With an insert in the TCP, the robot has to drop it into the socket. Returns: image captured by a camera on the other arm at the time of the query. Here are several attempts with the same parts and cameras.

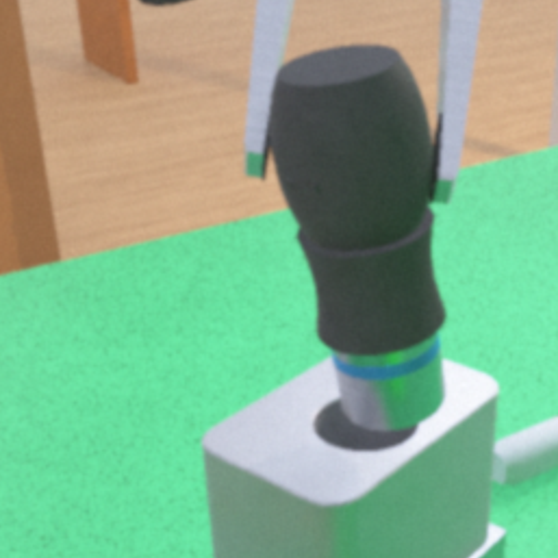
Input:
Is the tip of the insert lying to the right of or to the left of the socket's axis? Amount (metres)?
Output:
0.007 m right

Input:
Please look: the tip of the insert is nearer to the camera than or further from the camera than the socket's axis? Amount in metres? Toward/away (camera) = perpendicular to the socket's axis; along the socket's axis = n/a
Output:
0.007 m nearer
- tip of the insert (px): (394, 401)
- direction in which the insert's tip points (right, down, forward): [0.14, 0.82, 0.55]

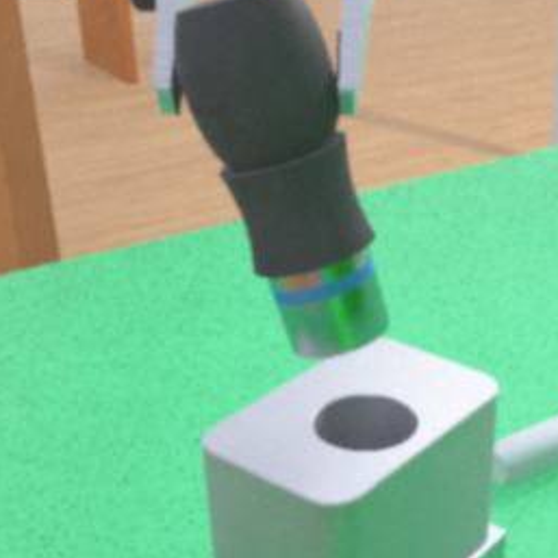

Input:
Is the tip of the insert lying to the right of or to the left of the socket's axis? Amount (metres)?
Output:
0.006 m left

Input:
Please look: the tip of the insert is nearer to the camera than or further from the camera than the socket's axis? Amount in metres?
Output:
0.006 m further
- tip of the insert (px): (341, 336)
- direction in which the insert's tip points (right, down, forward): [0.27, 0.87, 0.41]

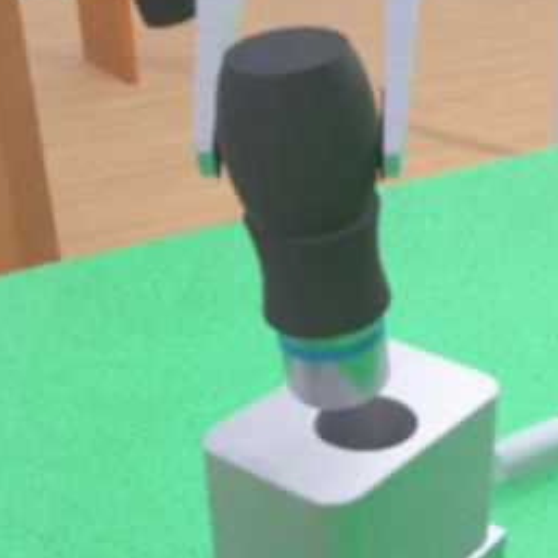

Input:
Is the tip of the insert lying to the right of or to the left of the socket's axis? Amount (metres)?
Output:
0.007 m left

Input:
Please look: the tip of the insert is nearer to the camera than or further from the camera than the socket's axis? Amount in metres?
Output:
0.002 m nearer
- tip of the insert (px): (339, 378)
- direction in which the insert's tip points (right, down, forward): [0.10, 0.78, 0.62]

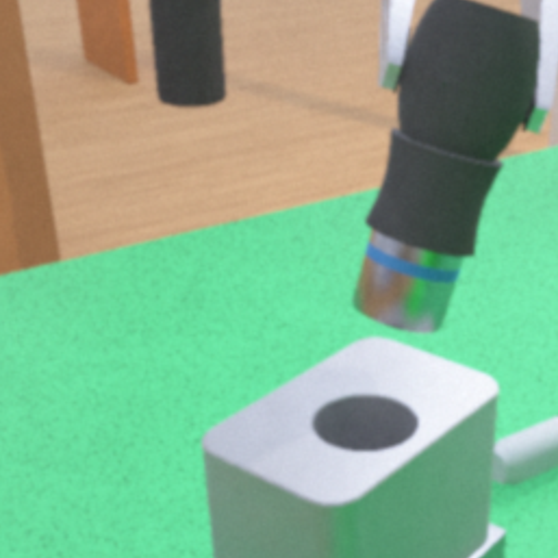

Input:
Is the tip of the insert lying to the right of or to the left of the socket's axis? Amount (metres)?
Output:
0.008 m right

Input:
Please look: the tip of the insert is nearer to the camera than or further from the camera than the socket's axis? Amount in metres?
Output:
0.033 m further
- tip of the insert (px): (396, 315)
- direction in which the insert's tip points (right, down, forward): [-0.28, 0.90, 0.34]

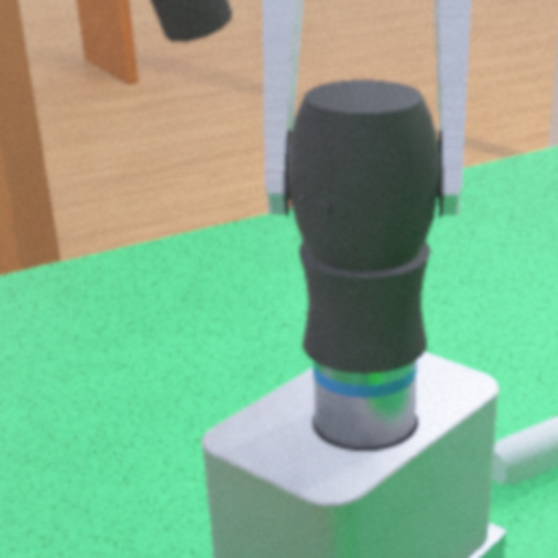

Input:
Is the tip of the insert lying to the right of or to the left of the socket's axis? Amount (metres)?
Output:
0.000 m

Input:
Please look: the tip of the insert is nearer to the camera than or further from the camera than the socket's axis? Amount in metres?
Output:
0.000 m
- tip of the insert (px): (365, 421)
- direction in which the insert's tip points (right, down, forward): [-0.01, 0.85, 0.52]

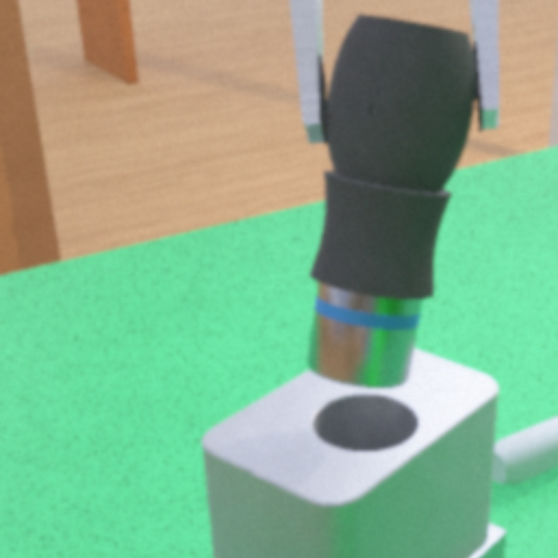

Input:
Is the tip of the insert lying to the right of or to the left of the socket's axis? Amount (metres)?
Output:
0.002 m left

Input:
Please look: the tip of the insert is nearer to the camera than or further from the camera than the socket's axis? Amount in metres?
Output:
0.000 m
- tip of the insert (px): (357, 373)
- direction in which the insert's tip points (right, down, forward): [-0.16, 0.95, 0.28]

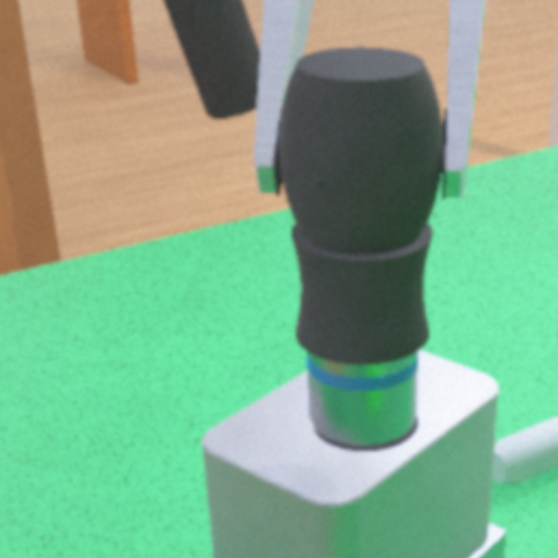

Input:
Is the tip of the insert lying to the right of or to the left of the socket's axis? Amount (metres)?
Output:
0.001 m left

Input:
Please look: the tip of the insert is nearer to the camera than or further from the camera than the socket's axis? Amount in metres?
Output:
0.015 m nearer
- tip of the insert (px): (363, 416)
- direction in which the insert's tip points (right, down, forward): [-0.01, 0.85, 0.52]

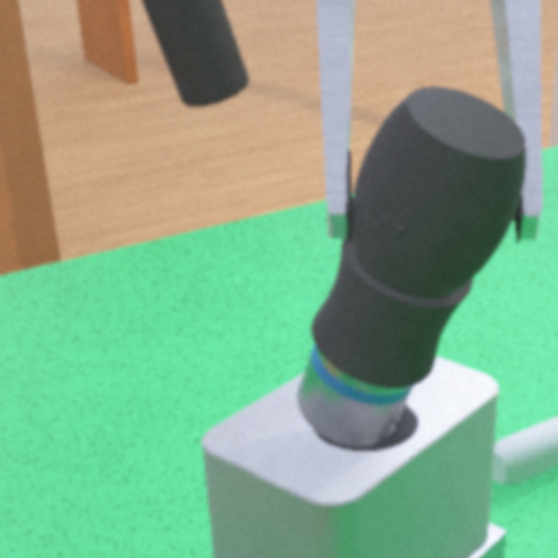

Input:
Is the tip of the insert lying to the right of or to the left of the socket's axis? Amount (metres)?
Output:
0.005 m left

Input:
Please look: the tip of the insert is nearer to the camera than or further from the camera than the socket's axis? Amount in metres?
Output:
0.004 m nearer
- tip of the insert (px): (345, 409)
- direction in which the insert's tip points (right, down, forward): [-0.32, 0.70, 0.64]
